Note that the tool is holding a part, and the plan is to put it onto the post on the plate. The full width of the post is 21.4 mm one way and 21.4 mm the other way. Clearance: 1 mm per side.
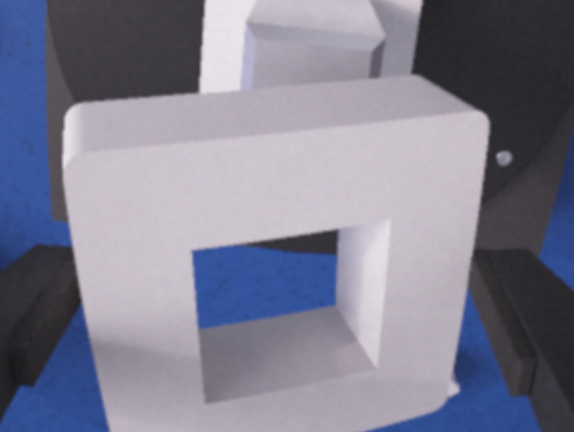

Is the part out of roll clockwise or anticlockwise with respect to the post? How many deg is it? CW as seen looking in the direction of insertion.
Anticlockwise, 5.0°
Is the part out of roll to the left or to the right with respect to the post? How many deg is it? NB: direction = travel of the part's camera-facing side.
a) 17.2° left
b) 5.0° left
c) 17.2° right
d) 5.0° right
b
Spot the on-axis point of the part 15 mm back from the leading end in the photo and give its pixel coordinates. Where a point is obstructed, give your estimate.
(293, 315)
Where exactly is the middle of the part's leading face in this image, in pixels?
(259, 253)
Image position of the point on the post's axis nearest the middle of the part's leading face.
(306, 141)
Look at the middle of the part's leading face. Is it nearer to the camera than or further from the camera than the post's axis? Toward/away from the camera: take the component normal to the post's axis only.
Further
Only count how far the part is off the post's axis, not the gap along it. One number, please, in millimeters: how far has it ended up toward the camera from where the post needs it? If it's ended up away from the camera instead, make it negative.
-17.5 mm
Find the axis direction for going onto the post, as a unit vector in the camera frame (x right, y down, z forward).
[0.00, -0.29, 0.96]
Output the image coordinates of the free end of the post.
(308, 100)
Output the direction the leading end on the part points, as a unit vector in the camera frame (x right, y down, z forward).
[-0.33, -0.28, 0.90]
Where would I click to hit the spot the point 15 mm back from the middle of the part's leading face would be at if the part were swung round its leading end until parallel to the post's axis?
(250, 317)
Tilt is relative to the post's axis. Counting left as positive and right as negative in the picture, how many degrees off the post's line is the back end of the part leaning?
-19.6°
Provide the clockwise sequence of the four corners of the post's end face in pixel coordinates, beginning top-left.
(255, 38), (372, 51), (357, 158), (246, 146)
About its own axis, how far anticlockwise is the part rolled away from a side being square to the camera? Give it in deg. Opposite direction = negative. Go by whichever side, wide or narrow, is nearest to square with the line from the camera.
-22.2
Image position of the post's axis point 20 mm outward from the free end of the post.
(306, 151)
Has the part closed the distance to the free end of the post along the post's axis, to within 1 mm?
No
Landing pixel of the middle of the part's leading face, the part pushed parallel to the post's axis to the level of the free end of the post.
(267, 198)
